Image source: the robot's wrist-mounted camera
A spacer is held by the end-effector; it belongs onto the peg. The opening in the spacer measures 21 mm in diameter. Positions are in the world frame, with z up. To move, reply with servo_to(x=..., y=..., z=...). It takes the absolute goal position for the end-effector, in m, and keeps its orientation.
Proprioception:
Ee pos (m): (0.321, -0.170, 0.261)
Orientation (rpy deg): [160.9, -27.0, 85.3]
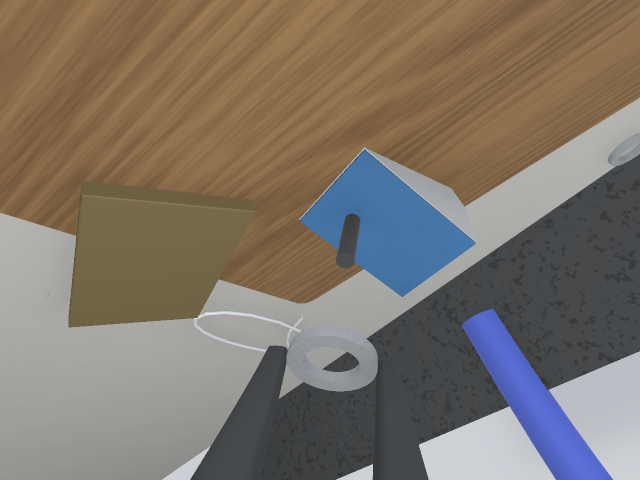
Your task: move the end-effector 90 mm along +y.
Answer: servo_to(x=0.321, y=-0.080, z=0.261)
